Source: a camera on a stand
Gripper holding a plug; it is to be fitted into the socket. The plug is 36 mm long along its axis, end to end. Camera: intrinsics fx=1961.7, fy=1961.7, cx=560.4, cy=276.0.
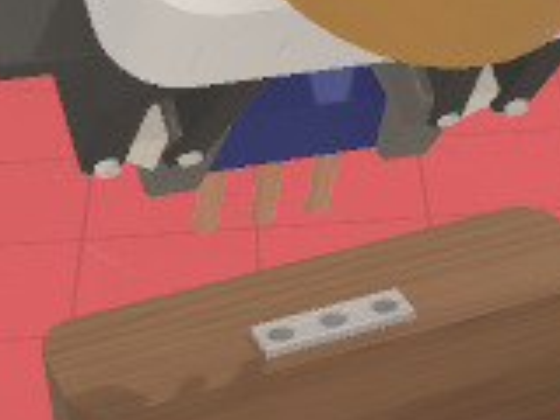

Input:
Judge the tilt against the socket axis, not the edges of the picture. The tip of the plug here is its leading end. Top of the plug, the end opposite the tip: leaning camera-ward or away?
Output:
Camera-ward
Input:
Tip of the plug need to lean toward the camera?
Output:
Yes
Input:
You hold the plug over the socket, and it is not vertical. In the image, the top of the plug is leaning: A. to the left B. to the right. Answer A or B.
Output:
B
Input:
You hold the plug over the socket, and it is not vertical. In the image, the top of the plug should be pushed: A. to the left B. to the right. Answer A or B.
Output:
A
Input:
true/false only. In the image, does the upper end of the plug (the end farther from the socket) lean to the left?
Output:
false
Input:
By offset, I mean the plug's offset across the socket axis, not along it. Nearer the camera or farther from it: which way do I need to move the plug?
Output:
Farther from it.
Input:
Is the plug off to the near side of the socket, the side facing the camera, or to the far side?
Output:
near
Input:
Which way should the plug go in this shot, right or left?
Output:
It should go right.
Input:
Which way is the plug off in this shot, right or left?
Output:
It's off to the left.
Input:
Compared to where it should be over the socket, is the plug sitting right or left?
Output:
left
